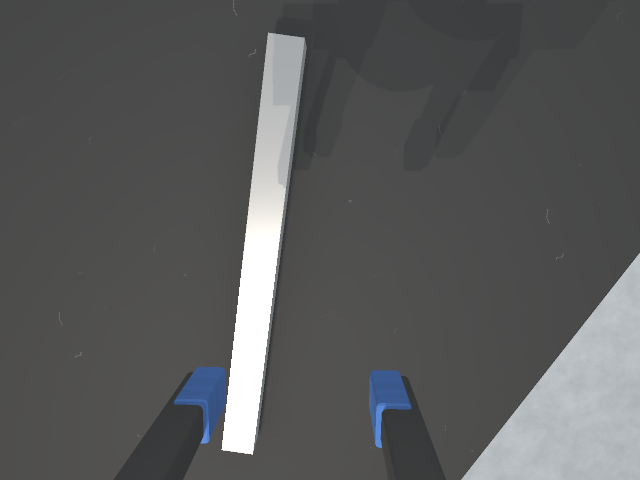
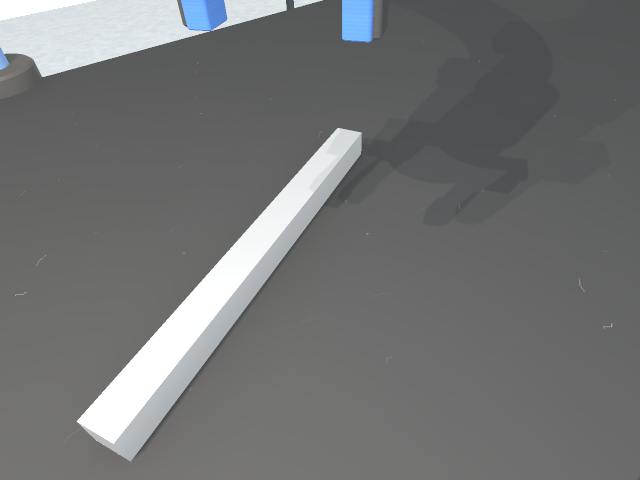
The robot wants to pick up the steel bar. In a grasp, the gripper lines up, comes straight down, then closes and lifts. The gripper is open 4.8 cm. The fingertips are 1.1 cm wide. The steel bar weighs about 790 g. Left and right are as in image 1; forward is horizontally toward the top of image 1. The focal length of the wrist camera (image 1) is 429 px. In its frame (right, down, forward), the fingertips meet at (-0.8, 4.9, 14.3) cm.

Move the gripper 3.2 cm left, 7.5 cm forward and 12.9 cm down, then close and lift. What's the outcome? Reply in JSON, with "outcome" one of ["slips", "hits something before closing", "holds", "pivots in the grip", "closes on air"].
{"outcome": "pivots in the grip"}
